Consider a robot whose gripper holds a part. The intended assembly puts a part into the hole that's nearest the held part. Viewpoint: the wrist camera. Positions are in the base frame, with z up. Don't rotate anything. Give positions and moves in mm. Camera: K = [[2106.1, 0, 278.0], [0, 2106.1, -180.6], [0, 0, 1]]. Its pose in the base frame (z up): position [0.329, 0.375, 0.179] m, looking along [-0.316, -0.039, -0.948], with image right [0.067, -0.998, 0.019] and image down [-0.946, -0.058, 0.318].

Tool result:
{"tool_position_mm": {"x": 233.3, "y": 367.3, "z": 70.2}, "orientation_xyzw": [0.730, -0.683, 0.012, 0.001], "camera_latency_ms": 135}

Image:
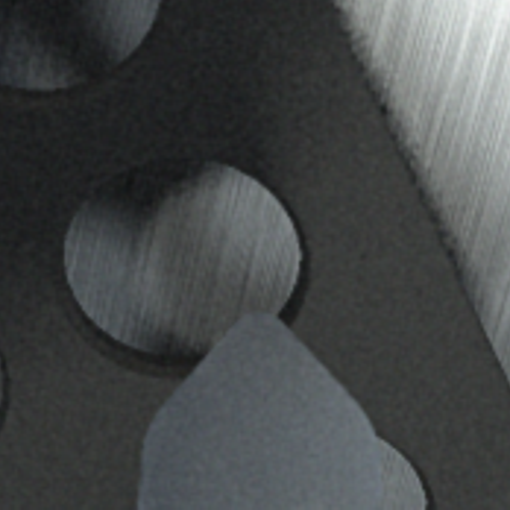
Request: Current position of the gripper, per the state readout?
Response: {"x": 233.3, "y": 367.3, "z": 70.2}

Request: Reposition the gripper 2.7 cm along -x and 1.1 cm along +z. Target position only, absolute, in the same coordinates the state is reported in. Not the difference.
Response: {"x": 206.3, "y": 367.3, "z": 81.2}
